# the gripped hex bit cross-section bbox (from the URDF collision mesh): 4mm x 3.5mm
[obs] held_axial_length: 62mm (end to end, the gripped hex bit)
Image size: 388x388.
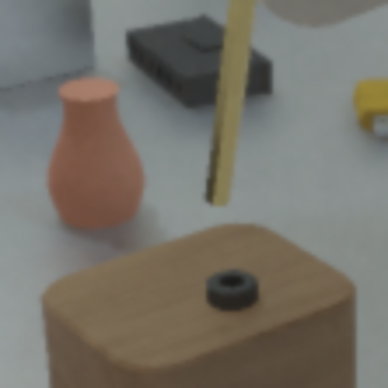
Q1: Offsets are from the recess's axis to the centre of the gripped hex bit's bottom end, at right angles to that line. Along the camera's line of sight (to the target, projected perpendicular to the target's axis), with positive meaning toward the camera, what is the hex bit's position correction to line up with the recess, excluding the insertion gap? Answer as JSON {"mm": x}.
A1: {"mm": -6}
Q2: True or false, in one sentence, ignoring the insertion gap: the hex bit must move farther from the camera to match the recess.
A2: True, it must move farther from the camera.
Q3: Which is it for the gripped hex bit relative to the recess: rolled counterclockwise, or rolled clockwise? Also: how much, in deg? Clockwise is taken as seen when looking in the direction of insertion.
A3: Hard to tell from this view: somewhere between 59 degrees clockwise and 3 degrees counterclockwise. A closer look or another angle would help.
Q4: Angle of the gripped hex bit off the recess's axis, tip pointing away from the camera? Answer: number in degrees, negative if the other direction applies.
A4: 10
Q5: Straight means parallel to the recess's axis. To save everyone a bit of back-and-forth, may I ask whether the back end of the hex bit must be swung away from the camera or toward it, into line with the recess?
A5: Away
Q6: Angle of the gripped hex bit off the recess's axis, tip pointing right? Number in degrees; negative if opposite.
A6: -8
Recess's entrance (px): (231, 280)
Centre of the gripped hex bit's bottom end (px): (217, 201)
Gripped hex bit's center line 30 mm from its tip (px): (238, 34)
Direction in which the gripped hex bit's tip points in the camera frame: [-0.17, 0.79, 0.59]
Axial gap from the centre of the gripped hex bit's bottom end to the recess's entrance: 17 mm
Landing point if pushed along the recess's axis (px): (221, 299)
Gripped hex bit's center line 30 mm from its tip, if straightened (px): (208, 17)
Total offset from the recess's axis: 6 mm
